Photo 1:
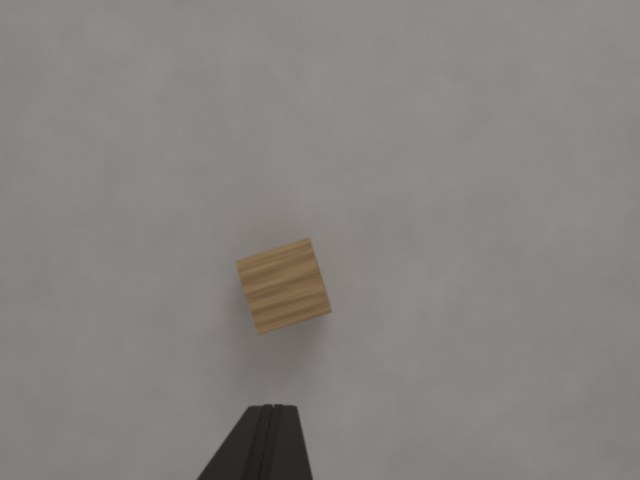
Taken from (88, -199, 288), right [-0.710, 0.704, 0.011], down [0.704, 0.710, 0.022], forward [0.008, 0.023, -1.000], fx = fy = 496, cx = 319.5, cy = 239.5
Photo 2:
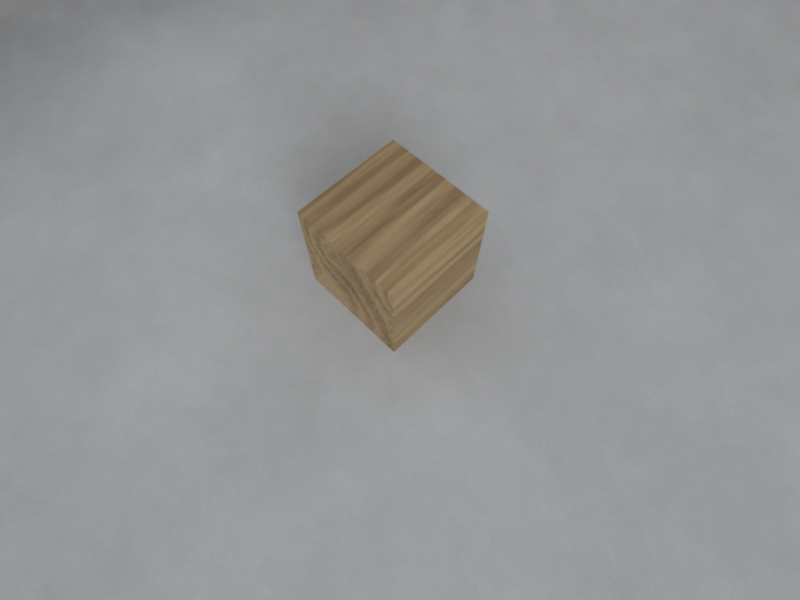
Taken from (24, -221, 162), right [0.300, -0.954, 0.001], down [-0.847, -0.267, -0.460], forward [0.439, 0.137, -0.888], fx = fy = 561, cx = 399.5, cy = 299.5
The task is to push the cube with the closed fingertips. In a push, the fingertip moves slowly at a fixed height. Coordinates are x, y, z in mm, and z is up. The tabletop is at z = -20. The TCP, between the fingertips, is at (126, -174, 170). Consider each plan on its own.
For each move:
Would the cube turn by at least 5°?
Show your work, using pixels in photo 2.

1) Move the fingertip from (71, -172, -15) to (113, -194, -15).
Center of mass: (393, 248)
Path: (301, 385) to (401, 296)
Looking along the push, its line passes 9 mm right of the center of mass.
Pushing on the right turns it counterclockwise.
Answer: Yes.

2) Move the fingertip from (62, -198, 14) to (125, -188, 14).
Center of mass: (393, 248)
Path: (361, 411) to (395, 218)
The line of the push goes through the center of mass.
The fingertip meets that side 37° from head-on, so it slides along it, and the force ends up right of the center of mass.
That turns it counterclockwise.
Answer: Yes.

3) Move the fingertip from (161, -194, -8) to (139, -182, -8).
Center of mass: (393, 248)
Path: (440, 181) to (393, 220)
Looking along the push, its line passes 13 mm right of the center of mass.
Pushing on the right turns it counterclockwise.
Answer: Yes.

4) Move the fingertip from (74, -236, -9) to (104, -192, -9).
Center of mass: (393, 248)
Path: (496, 430) to (387, 307)
Looking along the push, its line passes 13 mm left of the center of mass.
Pushing on the left turns it clockwise.
Answer: Yes.

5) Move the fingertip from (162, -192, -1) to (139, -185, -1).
Center of mass: (393, 248)
Path: (435, 166) to (399, 208)
Looking along the push, its line passes 8 mm right of the center of mass.
Pushing on the right turns it counterclockwise.
Answer: Yes.

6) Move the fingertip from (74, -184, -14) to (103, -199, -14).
Center of mass: (393, 248)
Path: (337, 388) to (408, 324)
Looking along the push, its line passes 19 mm right of the center of mass.
Pushing on the right turns it counterclockwise.
Answer: Yes.

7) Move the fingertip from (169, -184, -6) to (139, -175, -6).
Center of mass: (393, 248)
Path: (420, 158) to (373, 213)
Looking along the push, its line passes 18 mm right of the center of mass.
Pushing on the right turns it counterclockwise.
Answer: Yes.
